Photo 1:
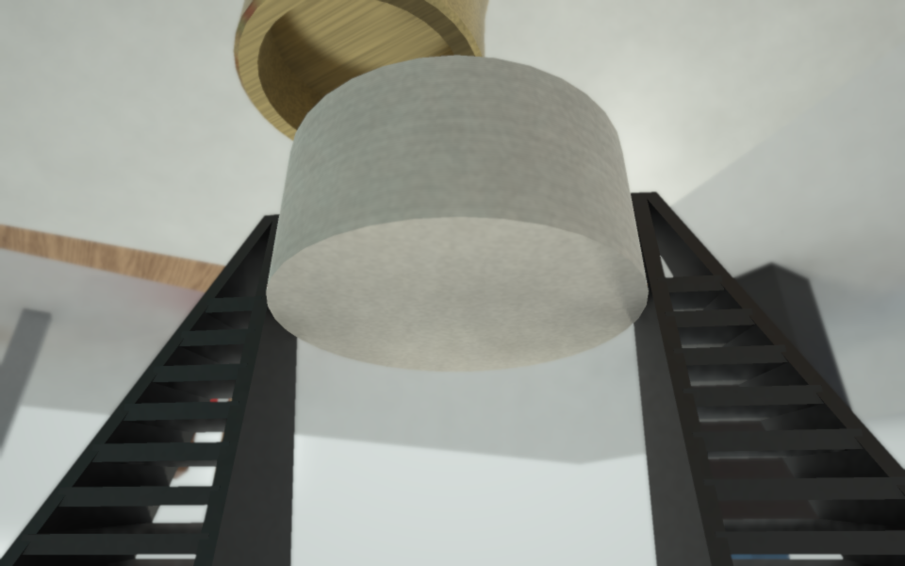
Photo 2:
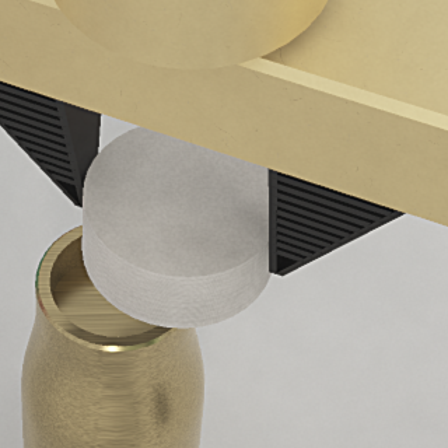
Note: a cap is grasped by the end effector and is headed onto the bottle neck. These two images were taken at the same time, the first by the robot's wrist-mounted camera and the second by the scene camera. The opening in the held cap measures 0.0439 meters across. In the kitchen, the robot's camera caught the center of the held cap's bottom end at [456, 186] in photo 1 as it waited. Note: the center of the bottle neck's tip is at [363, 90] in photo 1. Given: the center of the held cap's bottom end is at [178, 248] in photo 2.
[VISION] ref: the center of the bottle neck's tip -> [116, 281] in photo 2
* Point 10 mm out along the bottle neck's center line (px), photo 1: [358, 135]
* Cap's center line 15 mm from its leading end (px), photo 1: [456, 276]
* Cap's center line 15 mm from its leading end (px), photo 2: [181, 211]
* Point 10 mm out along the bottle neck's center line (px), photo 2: [116, 258]
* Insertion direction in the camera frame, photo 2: [0.01, 0.68, 0.74]
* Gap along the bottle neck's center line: 21.9 mm
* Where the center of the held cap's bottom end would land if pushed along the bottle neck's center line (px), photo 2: [174, 299]
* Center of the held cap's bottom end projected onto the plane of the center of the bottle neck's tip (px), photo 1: [456, 80]
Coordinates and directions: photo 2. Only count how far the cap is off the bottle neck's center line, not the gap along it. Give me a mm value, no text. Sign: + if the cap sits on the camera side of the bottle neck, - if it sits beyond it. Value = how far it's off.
4.8
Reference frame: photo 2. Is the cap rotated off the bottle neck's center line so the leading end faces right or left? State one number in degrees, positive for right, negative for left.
0
